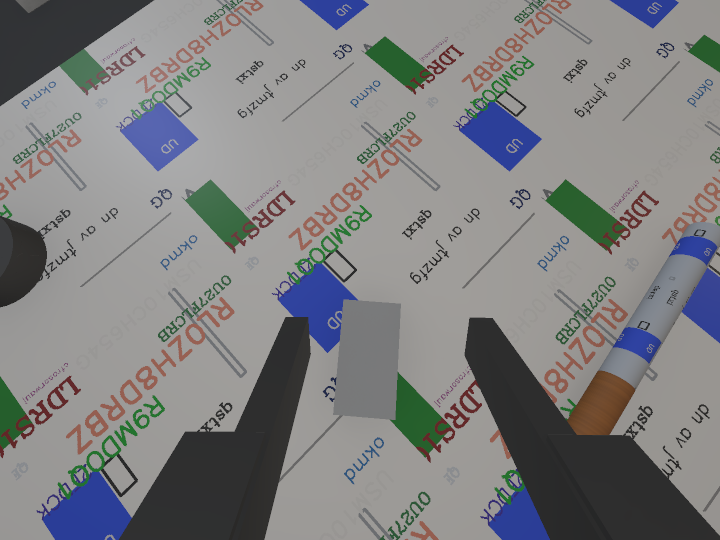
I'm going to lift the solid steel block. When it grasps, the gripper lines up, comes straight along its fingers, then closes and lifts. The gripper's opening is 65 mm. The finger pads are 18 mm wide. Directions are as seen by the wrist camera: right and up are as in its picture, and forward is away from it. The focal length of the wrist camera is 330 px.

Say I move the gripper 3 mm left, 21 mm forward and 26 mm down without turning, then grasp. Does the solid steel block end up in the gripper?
Yes.

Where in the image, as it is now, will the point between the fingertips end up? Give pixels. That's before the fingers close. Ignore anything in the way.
(378, 380)

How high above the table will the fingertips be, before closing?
14 mm

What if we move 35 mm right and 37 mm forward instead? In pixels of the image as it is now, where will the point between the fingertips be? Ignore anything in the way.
(447, 320)

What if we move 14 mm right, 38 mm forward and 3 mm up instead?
(408, 315)
